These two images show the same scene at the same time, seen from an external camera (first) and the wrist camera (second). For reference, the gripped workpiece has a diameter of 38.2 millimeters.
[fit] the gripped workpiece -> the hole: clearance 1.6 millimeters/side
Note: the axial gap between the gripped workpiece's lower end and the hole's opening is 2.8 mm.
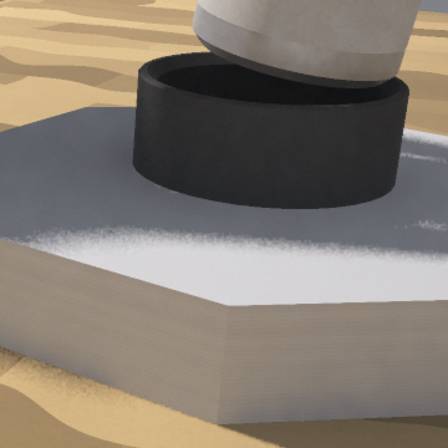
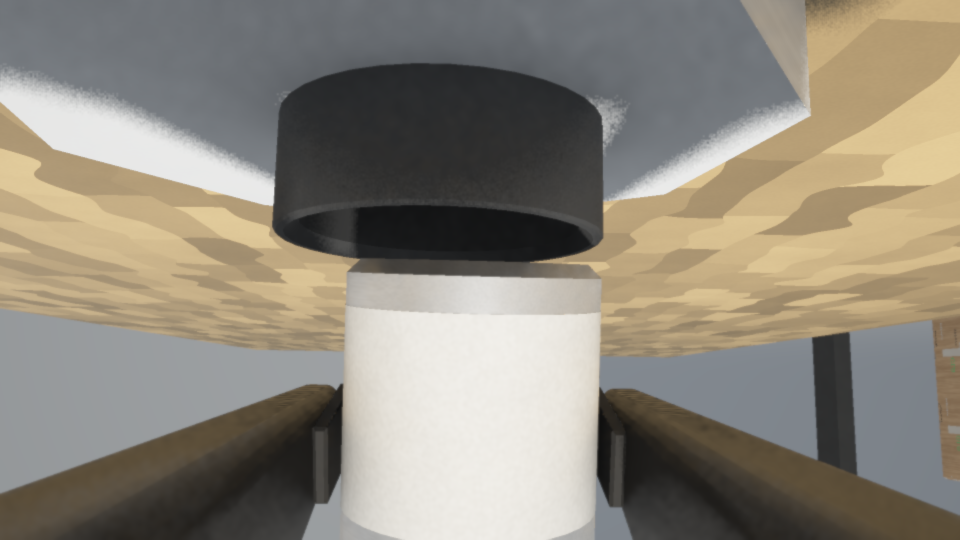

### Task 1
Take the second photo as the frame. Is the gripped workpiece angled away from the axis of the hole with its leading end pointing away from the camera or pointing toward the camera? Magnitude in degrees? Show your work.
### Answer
If it were straight, the gripped workpiece would be seen about 81° from end-on
It's seen about 90° from end-on
Its rear end leans 90 - 81 = 9° away from the camera, so its leading end points toward the camera
Final answer: toward, 9°
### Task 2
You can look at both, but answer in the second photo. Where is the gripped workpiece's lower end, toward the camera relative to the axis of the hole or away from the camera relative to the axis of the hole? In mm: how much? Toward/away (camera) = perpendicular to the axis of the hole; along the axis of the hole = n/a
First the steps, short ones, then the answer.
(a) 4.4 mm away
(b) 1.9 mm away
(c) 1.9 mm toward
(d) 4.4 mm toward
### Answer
The second photo: leading end at (474, 261), hole at (439, 240)
The first photo: leading end at (291, 57), hole at (271, 76)
Let g be the gap along the axis, d the offset away from the second photo's camera, and s the offset to the right in the second photo
s ≈ 5.3 mm
In the second photo it looks 3.1 mm out along the axis: 0.98 g + 0.19 d = 3.1
In the first photo it looks 3.2 mm across the axis (right is positive): 0.96 d + 0.26 s = 3.2
Solving: g = 2.8 mm, d = 1.9 mm
Final answer: b
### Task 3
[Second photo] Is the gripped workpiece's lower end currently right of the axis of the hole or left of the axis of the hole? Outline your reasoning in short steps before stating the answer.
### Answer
Leading end at (474, 261), hole at (439, 240)
Gap along the axis ≈ 2.8 mm
Pushed straight in, it lands at (474, 243)
Its miss has a component of 35.4 px right
Scale that way ≈ 6.64 px/mm
Offset = 35.4 / 6.64 = 5.3 mm
Final answer: right
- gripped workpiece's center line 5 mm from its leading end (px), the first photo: (298, 30)
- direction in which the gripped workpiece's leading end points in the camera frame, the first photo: [-0.17, 0.88, 0.45]
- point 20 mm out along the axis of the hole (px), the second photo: (436, 375)
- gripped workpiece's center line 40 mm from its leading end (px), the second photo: (467, 525)
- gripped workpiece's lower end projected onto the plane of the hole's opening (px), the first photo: (289, 72)
